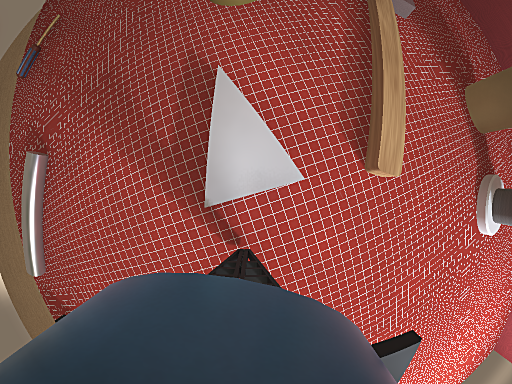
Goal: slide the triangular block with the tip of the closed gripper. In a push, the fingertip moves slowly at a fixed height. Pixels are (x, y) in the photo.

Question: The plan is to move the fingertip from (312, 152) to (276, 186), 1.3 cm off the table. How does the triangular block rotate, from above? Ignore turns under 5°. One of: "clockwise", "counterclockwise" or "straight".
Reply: clockwise
